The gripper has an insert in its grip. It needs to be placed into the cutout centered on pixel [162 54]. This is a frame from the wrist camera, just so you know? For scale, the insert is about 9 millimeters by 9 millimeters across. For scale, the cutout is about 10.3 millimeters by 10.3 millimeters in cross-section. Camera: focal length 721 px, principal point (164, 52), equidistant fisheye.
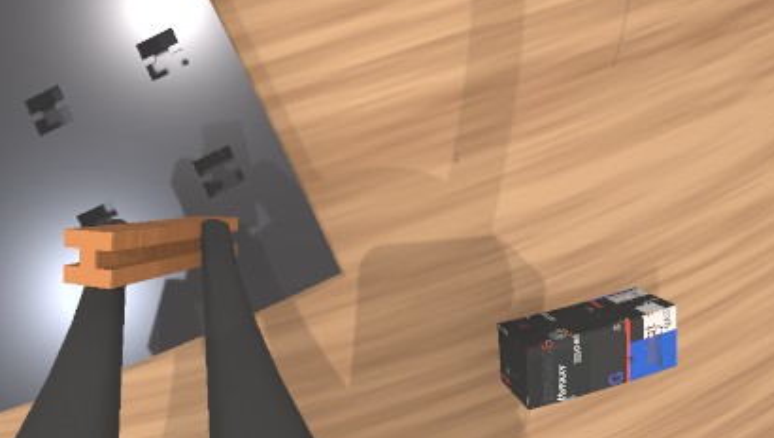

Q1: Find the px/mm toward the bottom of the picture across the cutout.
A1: 3.9
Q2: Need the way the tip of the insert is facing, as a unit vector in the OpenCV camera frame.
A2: [0.45, 0.16, 0.88]
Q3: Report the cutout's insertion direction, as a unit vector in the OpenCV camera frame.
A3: [0.13, 0.10, 0.99]
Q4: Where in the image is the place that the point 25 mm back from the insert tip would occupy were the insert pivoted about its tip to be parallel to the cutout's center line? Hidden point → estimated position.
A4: (211, 255)
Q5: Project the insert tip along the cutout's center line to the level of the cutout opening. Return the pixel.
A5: (222, 226)
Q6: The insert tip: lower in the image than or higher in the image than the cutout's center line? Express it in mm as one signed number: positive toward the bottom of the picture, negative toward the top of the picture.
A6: 43
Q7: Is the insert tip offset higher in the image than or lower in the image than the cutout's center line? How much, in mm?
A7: lower, 43 mm
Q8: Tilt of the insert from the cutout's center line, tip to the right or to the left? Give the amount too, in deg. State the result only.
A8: right, 19°
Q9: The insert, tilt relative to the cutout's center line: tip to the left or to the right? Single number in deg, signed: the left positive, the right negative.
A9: -19
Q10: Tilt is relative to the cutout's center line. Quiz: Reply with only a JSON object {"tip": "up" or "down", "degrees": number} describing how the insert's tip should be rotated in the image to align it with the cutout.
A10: {"tip": "up", "degrees": 4}
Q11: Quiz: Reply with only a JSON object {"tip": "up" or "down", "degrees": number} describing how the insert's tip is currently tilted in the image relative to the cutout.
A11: {"tip": "down", "degrees": 4}
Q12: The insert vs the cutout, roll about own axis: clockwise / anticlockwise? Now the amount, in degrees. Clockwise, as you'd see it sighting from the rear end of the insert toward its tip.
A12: clockwise, 26°
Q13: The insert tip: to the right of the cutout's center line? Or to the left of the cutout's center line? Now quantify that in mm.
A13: right, 15 mm
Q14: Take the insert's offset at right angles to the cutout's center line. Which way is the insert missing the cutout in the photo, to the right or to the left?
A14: It's missing it to the right.
